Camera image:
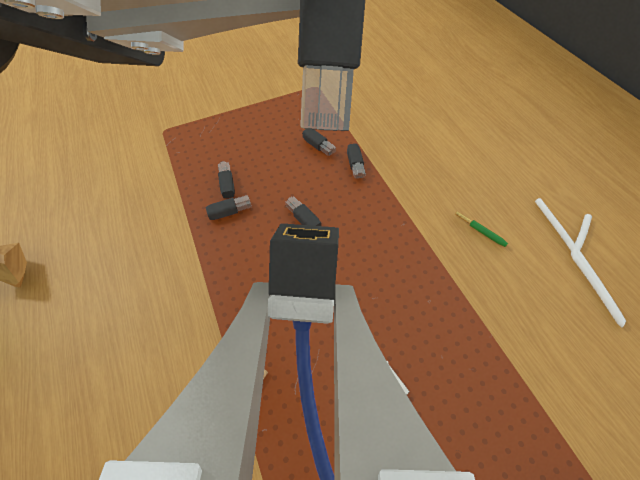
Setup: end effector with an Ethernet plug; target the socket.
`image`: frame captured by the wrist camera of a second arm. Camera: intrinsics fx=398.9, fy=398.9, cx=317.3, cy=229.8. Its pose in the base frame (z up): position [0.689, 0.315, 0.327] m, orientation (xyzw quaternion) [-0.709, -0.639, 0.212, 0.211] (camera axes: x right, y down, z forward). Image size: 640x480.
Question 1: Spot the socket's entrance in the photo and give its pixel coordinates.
(307, 232)

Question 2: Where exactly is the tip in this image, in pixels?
(324, 129)

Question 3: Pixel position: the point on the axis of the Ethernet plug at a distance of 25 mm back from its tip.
(330, 22)

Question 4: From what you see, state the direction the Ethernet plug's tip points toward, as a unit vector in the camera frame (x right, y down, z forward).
[-0.06, 0.96, 0.28]

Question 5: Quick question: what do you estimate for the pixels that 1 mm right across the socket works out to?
3.5

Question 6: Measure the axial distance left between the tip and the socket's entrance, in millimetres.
28.9 mm

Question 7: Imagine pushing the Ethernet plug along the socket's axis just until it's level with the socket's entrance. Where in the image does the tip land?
(317, 235)

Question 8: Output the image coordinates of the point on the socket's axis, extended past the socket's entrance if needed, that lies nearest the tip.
(312, 128)

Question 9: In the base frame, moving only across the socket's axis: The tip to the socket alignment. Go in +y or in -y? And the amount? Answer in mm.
-y, 2.8 mm

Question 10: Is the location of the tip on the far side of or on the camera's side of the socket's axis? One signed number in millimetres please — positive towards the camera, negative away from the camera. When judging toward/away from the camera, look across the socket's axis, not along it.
2.6

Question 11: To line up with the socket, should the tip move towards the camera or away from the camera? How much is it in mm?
Away, 2.6 mm

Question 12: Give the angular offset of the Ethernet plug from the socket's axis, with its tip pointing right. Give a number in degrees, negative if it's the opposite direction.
0

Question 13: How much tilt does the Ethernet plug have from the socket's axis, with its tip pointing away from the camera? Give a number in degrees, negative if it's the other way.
1

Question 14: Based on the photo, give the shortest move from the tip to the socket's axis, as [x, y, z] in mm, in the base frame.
[-2.4, -2.8, -1.4]

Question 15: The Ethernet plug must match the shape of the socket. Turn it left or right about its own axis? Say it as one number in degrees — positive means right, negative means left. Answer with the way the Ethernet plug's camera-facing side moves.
-13

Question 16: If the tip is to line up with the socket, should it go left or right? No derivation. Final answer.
Left

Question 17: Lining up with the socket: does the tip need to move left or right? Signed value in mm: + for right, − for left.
-3.0

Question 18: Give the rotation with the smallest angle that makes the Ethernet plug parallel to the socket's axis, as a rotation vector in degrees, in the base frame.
[0, -1, 0]

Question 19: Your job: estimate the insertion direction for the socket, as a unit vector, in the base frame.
[0.63, -0.14, -0.77]
